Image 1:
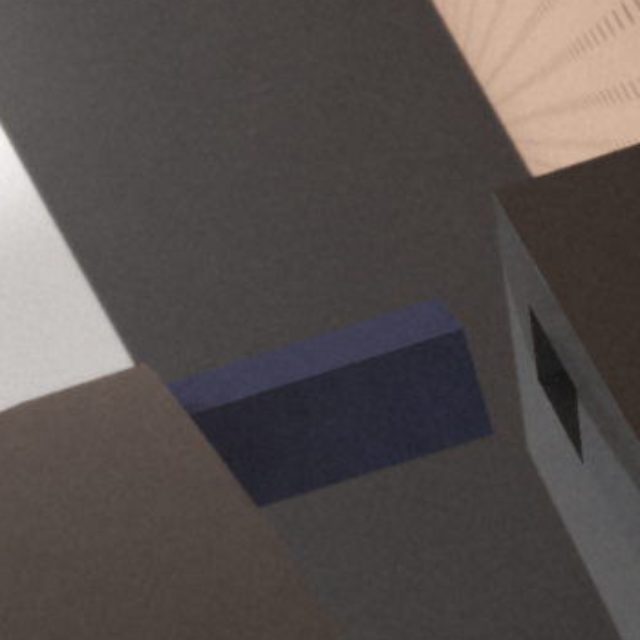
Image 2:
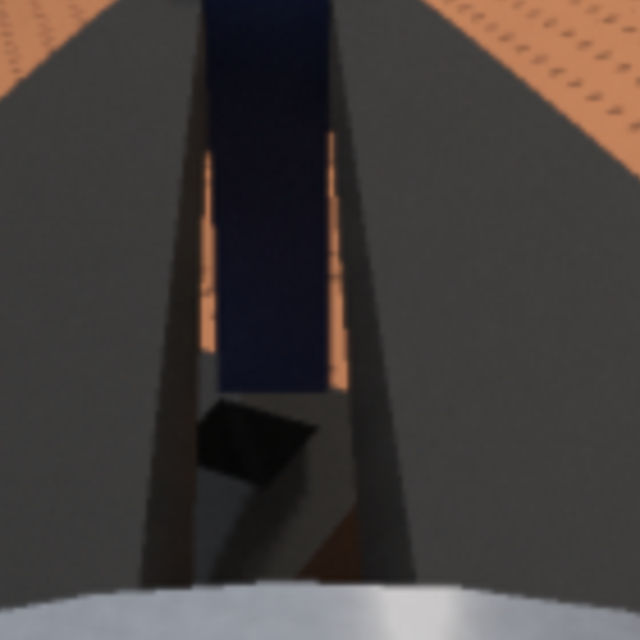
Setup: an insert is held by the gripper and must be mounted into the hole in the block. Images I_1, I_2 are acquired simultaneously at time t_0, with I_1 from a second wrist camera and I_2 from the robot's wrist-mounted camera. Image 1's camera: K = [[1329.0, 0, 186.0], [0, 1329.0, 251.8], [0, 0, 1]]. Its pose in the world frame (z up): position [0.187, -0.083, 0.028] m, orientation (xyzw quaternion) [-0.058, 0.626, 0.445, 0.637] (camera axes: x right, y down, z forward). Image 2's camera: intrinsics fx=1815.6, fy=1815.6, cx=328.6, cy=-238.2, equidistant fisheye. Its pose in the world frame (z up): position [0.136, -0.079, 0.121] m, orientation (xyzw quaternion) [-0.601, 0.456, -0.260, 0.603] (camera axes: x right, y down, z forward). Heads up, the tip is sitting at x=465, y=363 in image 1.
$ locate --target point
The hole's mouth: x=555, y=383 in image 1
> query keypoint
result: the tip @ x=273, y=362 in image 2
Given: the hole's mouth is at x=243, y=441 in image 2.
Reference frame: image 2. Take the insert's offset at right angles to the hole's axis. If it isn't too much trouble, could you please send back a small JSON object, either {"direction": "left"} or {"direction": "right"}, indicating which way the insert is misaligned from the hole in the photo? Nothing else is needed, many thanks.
{"direction": "right"}
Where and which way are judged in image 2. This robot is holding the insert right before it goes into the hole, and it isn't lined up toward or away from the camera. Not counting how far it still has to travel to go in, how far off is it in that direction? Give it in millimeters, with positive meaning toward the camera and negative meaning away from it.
-3.9 mm
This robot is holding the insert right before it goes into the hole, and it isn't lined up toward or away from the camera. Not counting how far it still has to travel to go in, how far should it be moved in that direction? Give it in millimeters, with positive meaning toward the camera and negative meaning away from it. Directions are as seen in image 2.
+3.9 mm
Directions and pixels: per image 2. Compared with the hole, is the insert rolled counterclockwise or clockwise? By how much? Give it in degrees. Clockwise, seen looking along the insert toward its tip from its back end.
Counterclockwise, 29°
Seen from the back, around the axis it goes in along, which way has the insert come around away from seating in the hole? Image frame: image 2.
Counterclockwise
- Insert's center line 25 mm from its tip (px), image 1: x=231, y=437
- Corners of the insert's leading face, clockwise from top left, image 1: x=438, y=297, x=463, y=328, x=494, y=434, x=467, y=395
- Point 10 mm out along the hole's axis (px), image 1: x=459, y=414
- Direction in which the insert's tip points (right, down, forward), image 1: [0.95, -0.31, -0.05]
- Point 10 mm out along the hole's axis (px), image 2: x=240, y=363
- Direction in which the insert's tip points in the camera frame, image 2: [0.00, 0.97, 0.25]
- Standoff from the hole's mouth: 7.4 mm
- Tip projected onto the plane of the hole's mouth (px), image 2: x=274, y=419
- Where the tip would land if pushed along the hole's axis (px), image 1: x=535, y=341
